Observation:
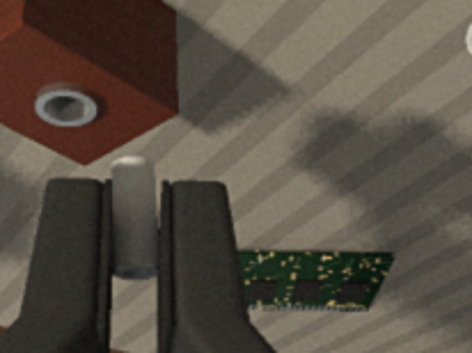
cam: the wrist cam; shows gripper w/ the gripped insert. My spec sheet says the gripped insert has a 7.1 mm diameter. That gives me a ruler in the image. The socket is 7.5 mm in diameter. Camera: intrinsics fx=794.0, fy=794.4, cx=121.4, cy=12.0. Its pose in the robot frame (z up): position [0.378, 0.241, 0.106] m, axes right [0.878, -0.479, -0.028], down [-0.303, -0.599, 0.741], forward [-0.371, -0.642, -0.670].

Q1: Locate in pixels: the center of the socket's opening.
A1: [65, 109]
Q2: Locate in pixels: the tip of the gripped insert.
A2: [132, 166]
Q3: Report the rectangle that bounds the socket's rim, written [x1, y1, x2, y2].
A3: [44, 96, 87, 121]
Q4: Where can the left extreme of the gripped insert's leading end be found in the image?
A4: [110, 166]
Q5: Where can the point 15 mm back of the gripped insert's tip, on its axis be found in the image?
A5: [136, 257]
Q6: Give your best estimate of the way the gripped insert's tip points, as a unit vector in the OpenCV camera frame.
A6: [-0.03, -0.80, 0.60]
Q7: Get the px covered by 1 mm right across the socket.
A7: 5.8
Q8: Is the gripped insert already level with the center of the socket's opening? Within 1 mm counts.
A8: no
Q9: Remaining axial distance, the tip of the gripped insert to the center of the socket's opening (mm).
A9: 11.0 mm
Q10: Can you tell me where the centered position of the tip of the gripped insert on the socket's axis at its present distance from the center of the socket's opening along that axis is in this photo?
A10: [60, 165]
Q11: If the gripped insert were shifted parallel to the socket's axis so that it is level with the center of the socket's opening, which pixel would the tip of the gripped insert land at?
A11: [133, 110]
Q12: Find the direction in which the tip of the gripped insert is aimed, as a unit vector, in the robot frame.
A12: [-0.01, 0.10, -0.99]
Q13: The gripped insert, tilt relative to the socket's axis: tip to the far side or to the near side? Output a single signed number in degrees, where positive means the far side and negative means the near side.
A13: -5
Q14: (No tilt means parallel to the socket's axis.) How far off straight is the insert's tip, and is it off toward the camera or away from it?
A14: 5°, toward the camera
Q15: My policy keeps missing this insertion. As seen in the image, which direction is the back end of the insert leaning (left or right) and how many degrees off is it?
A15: Right, 3 degrees
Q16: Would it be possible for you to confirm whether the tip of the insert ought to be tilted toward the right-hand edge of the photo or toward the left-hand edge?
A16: It ought to be tilted toward the right-hand edge.
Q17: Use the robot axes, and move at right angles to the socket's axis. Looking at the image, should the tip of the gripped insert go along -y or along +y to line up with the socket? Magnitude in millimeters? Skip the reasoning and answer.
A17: +y, 5.5 mm
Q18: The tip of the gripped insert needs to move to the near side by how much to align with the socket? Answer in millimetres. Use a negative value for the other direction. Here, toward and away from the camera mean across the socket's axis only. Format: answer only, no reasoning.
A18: -0.7
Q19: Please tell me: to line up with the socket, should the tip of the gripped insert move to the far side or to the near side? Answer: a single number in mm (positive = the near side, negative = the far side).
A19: -0.7
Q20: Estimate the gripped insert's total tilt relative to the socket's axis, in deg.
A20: 6°
